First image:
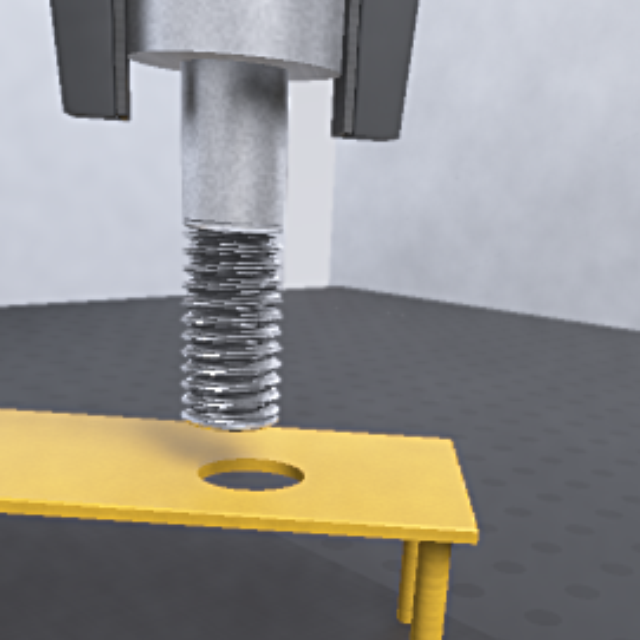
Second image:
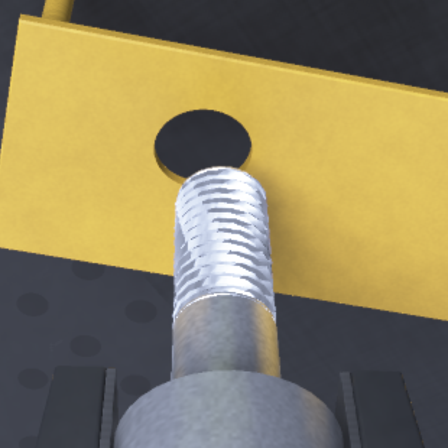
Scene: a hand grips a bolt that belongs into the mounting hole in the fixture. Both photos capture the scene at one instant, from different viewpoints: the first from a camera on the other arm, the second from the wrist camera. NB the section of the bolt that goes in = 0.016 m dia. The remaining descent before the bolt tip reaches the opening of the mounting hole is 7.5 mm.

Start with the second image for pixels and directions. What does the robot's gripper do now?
Shift the bolt 3.0 mm left and 5.3 mm towards the camera. Then push it straight in.
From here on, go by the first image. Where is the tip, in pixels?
(230, 420)
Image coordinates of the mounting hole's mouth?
(251, 473)
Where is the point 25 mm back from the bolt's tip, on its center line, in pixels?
(232, 262)
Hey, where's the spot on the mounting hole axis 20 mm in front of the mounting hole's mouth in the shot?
(254, 350)
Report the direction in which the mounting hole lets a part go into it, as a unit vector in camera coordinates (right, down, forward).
[-0.06, 0.93, 0.35]
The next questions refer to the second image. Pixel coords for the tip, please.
(221, 200)
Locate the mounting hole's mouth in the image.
(202, 149)
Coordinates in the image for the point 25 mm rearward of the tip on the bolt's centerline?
(223, 303)
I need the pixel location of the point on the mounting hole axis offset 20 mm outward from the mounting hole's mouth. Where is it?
(203, 223)
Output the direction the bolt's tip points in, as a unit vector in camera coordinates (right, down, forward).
[0.02, -0.55, 0.83]
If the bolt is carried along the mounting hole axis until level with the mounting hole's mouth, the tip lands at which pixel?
(220, 173)
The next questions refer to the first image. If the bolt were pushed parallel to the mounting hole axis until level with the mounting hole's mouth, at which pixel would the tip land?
(229, 464)
